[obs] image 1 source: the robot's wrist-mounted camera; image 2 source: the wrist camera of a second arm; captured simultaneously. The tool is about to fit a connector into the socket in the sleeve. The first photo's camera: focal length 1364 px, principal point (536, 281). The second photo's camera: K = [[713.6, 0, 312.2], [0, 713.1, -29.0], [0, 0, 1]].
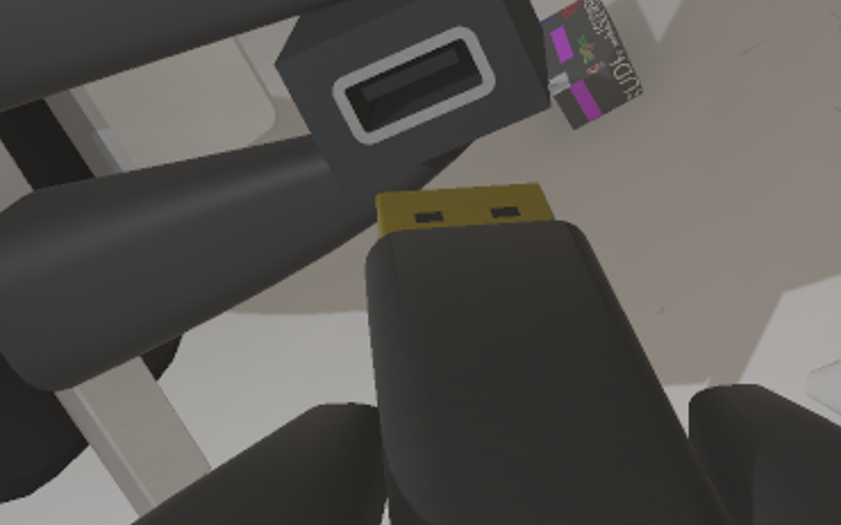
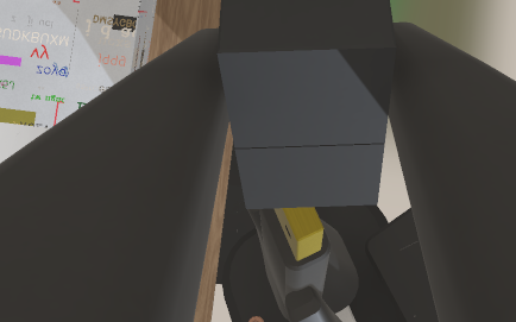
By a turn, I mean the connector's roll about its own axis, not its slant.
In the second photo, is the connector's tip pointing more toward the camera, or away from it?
Toward
